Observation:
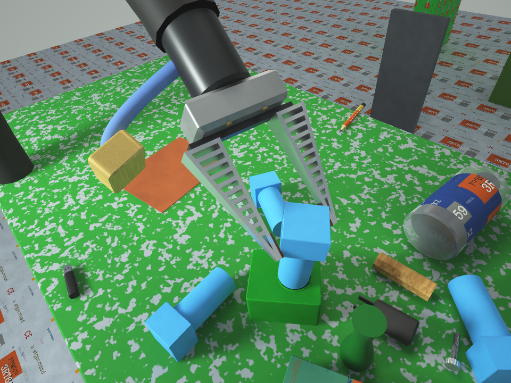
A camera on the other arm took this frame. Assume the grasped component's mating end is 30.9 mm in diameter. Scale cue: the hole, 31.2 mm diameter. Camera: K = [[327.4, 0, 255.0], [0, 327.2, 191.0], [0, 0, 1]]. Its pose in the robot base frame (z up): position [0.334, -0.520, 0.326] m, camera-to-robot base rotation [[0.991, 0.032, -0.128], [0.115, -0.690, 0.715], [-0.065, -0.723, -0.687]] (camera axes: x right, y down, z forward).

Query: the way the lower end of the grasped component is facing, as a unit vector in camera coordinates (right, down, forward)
[-0.03, 0.66, 0.75]

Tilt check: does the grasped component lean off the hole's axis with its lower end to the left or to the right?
Left

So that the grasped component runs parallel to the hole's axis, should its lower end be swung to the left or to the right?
Right

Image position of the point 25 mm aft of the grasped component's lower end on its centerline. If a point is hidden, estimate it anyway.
(296, 261)

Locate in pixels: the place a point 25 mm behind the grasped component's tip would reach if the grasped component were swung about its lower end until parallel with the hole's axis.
(294, 259)

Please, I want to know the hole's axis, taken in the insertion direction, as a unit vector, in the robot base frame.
[0.00, 0.00, -1.00]

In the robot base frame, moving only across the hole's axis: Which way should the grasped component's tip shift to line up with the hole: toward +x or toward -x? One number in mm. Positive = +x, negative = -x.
1.0

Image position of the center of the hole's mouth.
(294, 275)

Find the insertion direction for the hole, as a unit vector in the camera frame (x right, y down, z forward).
[0.06, 0.72, 0.69]

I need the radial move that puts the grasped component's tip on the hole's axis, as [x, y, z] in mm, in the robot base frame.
[1.0, 0.0, 0.0]

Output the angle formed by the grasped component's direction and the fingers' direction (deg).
58

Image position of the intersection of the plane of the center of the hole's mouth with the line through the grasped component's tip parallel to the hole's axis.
(293, 275)

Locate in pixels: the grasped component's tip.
(293, 274)

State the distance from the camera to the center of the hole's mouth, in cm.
33.3 cm
